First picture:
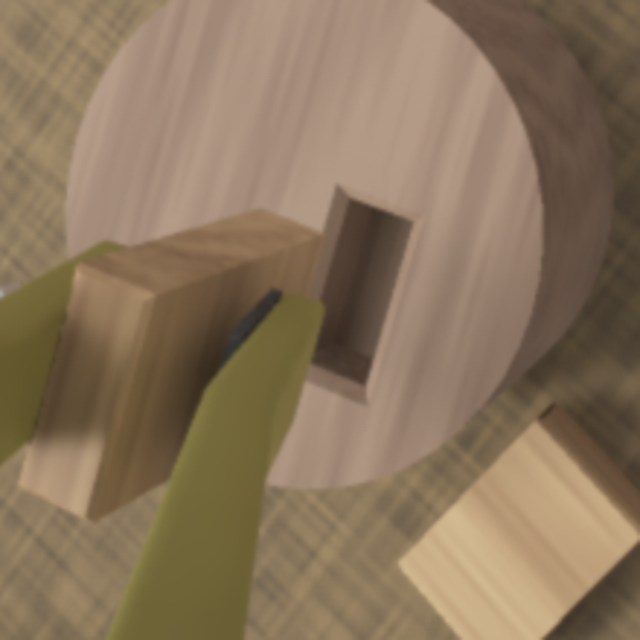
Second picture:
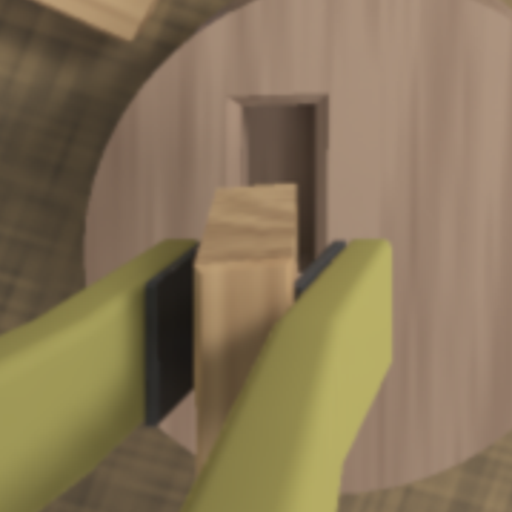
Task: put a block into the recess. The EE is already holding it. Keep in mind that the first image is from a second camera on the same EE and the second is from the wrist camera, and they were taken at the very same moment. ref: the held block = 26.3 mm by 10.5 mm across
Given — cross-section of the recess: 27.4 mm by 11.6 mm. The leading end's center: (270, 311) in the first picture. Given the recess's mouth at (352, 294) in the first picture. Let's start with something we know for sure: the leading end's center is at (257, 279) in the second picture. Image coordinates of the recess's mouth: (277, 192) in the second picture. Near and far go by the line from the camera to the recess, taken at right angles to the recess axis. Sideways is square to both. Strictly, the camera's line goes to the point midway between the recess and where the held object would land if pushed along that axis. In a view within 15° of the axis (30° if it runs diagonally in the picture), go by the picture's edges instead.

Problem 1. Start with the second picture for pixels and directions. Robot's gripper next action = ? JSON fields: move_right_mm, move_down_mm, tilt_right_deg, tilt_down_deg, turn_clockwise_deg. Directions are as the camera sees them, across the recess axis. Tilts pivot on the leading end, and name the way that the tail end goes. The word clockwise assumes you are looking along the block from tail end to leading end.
{"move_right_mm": 0.5, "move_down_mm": -4.8, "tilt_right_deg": -3, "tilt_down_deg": 1, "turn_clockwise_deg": 1}
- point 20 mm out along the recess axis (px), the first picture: (291, 326)
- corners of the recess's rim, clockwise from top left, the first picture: (344, 199), (409, 223), (360, 390), (296, 363)
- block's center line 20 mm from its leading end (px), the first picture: (182, 349)
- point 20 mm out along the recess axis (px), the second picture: (266, 226)
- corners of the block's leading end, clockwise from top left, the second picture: (222, 192), (290, 188), (291, 365), (223, 372)
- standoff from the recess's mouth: 29.3 mm
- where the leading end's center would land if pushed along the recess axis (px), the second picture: (274, 223)
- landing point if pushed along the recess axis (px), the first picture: (363, 266)
